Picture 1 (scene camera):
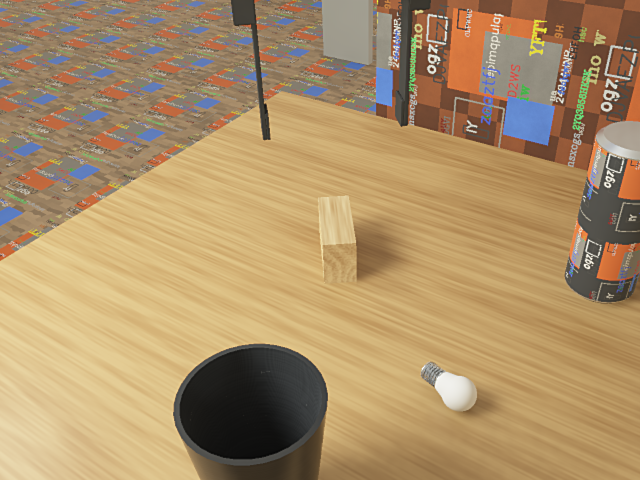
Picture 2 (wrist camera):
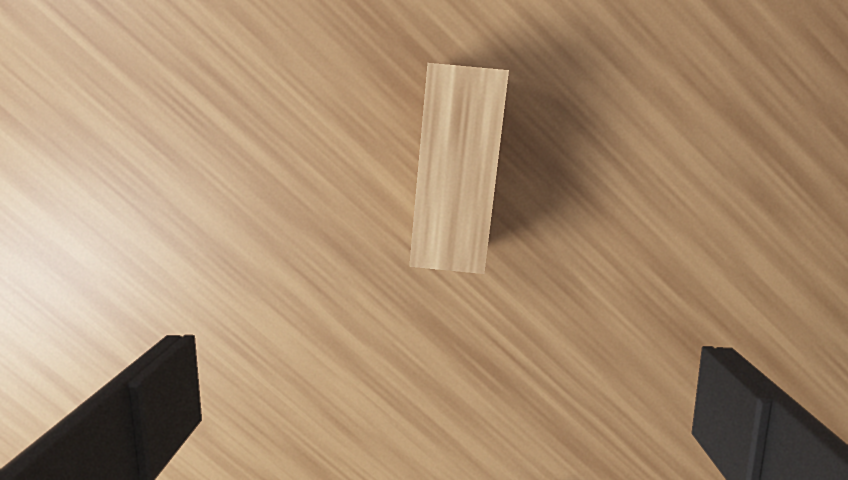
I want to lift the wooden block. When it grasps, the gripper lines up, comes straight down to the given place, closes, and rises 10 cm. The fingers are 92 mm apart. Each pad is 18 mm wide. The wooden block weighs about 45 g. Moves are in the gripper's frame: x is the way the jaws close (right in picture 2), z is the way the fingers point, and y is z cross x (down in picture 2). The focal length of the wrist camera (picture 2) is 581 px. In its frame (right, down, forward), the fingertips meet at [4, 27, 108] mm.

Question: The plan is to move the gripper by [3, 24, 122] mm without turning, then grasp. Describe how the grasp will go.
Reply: The fingers miss it, and close on air.

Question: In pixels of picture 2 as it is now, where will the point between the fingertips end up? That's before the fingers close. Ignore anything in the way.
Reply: [452, 297]

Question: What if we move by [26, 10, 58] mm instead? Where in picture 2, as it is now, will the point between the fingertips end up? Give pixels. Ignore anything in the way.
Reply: [536, 323]
